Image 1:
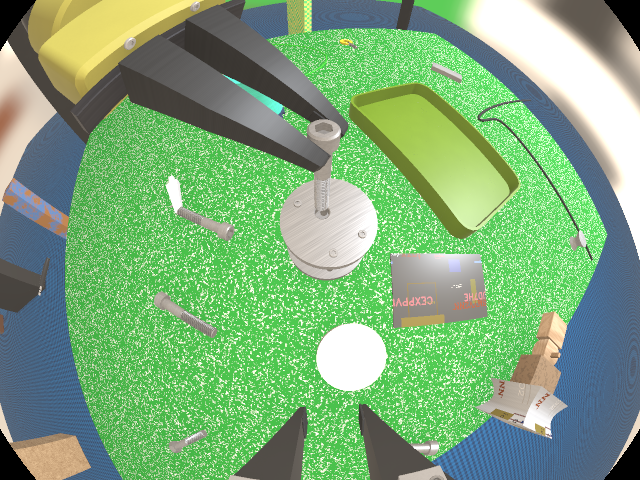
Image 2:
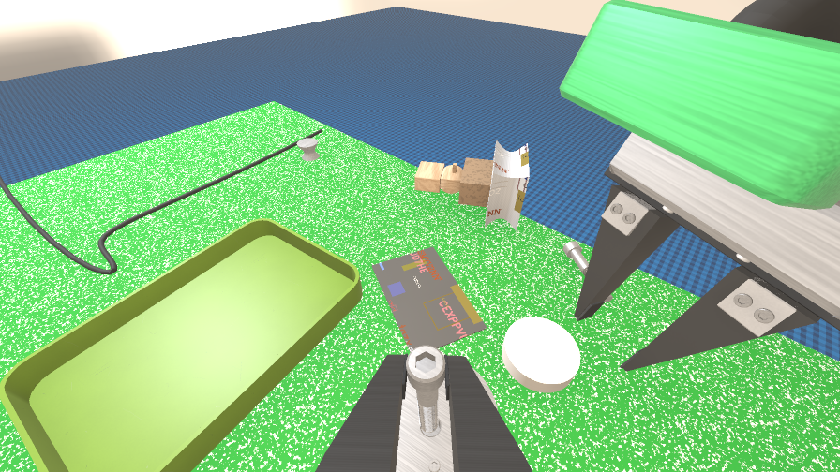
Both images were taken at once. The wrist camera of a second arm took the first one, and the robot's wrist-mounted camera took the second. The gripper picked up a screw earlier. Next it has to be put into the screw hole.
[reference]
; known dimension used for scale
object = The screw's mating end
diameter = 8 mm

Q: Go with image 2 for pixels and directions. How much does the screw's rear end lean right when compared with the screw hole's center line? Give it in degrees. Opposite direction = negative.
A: -2
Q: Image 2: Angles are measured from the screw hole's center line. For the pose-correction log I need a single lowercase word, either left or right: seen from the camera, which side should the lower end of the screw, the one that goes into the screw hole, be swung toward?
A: left
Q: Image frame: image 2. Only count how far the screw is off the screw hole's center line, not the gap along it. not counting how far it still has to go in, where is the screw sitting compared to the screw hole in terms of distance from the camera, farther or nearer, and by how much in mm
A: nearer, 1.1 mm
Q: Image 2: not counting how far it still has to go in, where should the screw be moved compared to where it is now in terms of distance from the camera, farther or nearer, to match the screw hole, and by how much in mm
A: farther, 1.1 mm
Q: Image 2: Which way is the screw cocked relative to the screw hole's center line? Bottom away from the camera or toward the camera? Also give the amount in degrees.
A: away, 1°
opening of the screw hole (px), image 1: [322, 211]
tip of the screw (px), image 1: [321, 205]
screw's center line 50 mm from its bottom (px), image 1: [323, 137]
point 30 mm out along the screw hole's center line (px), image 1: [323, 182]
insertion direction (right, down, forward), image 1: [-0.02, 0.35, 0.94]
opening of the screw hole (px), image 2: [430, 425]
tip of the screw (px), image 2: [428, 423]
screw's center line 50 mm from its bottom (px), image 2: [426, 369]
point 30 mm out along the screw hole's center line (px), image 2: [431, 396]
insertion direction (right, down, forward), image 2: [0.01, 0.74, 0.67]
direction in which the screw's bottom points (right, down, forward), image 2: [0.04, 0.72, 0.69]
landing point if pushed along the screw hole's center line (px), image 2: [428, 427]
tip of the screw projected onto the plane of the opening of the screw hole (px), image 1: [321, 210]
